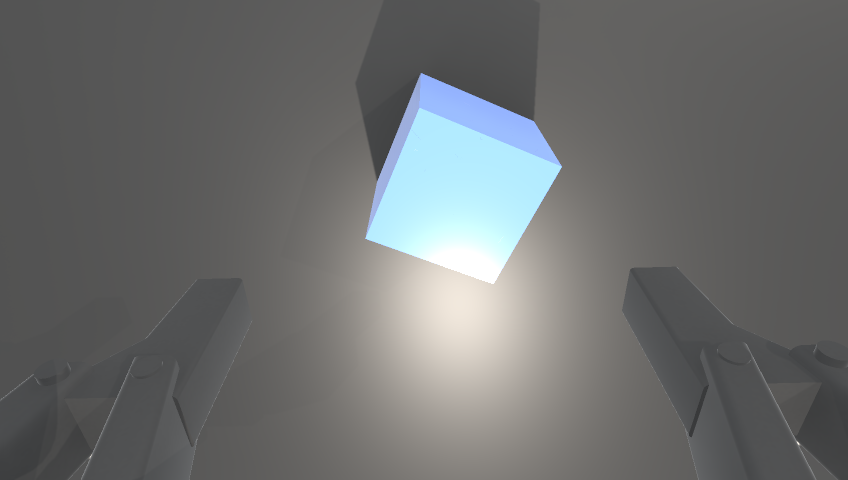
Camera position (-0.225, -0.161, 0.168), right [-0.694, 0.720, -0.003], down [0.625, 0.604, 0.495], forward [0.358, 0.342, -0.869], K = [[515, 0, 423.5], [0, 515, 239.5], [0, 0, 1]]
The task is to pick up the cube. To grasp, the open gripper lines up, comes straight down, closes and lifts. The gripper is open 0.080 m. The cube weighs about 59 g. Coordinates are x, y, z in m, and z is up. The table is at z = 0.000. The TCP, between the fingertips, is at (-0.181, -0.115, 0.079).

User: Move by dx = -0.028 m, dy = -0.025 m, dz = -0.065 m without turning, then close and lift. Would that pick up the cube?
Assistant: No.

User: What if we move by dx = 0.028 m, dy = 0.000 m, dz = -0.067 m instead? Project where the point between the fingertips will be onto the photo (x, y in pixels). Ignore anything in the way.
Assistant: (375, 228)

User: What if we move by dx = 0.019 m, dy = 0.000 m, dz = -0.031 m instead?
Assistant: (384, 271)

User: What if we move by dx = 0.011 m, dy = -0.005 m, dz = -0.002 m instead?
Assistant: (385, 306)
